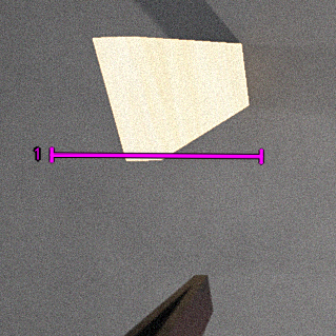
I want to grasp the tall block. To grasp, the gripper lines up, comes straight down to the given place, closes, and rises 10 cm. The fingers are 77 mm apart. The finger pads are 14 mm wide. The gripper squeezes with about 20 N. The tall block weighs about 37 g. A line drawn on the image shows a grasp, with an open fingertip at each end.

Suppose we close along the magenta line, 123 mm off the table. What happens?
It's held firmly, and lifts cleanly.
